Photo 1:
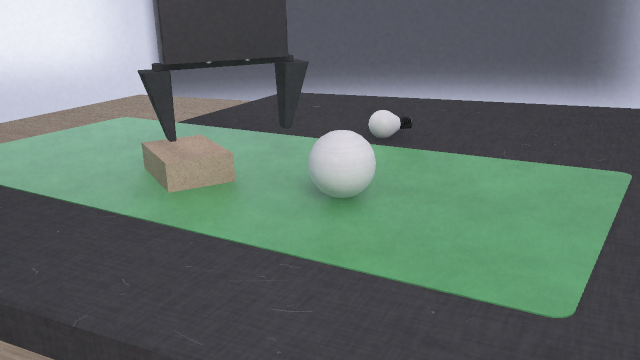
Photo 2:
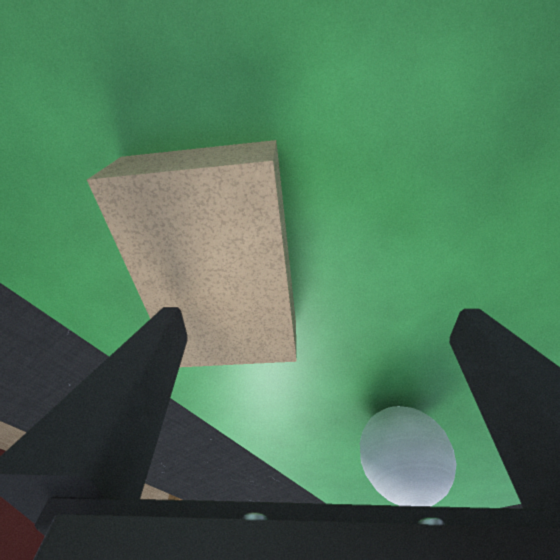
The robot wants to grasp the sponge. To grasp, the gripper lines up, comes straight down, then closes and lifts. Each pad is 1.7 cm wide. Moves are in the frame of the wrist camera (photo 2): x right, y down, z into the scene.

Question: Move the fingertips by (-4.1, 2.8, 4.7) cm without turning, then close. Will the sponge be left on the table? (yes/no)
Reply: yes

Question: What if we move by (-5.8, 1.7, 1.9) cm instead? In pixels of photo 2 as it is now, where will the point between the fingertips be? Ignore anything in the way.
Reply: (179, 356)

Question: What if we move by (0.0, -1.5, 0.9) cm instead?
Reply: (314, 284)

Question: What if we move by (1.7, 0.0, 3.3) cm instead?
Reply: (345, 314)

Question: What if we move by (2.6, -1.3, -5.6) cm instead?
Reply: (475, 299)

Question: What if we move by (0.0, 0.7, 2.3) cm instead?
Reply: (311, 331)

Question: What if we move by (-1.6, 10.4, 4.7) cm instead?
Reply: (277, 510)

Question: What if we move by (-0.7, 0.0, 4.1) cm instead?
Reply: (293, 313)
